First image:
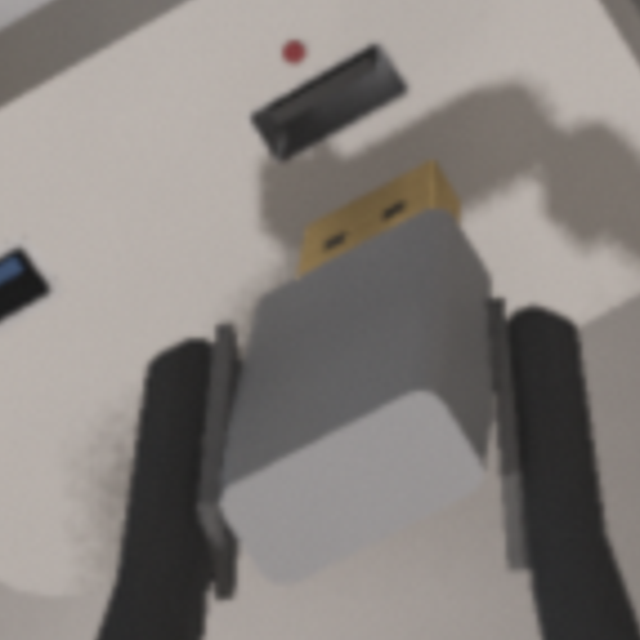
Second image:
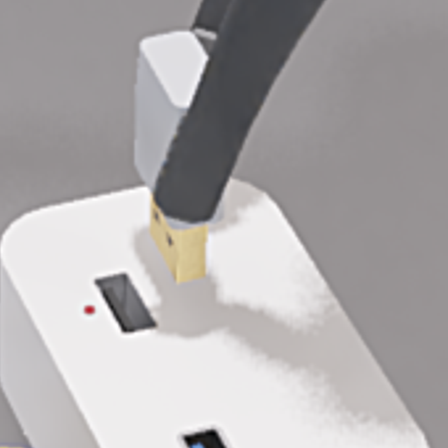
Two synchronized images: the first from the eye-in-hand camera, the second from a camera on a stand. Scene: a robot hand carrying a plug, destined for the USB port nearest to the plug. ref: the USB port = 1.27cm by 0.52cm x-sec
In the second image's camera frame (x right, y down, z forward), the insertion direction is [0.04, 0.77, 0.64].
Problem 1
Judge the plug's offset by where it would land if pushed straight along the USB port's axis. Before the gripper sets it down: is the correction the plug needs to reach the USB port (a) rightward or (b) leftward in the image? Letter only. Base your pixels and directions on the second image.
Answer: b
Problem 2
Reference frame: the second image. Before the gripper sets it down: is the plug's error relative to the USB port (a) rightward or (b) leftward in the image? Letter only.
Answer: a
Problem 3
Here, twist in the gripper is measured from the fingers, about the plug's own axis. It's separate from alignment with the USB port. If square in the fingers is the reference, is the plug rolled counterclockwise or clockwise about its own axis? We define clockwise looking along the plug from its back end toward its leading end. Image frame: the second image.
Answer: Counterclockwise
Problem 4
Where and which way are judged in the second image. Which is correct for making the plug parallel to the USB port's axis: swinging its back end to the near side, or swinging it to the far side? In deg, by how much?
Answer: Far side, 2.3°
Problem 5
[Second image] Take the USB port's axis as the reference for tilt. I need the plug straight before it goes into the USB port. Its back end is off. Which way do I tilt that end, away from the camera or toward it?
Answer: Away from the camera.
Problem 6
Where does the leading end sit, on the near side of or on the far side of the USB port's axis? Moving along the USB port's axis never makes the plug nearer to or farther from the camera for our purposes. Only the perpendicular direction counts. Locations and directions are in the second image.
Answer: Far side
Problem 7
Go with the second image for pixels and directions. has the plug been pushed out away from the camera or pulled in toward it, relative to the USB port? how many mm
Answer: pushed out away from the camera, 3.7 mm
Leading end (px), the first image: (383, 213)
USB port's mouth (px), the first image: (328, 103)
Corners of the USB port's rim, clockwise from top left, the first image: (246, 115), (377, 40), (410, 90), (279, 165)
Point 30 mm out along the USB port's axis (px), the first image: (307, 300)
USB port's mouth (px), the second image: (125, 303)
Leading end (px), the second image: (177, 254)
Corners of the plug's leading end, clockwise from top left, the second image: (147, 231), (177, 224), (206, 278), (176, 284)
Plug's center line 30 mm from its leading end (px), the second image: (182, 93)
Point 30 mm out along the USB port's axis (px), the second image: (131, 140)
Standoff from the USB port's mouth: 6.6 mm
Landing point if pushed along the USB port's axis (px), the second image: (175, 288)
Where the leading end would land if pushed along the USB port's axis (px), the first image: (384, 174)
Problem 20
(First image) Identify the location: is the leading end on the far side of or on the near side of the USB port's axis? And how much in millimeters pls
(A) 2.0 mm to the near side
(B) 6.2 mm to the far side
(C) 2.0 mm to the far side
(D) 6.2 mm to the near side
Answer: B
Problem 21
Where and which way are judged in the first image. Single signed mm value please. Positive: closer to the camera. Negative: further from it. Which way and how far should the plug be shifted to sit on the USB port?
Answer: 6.2
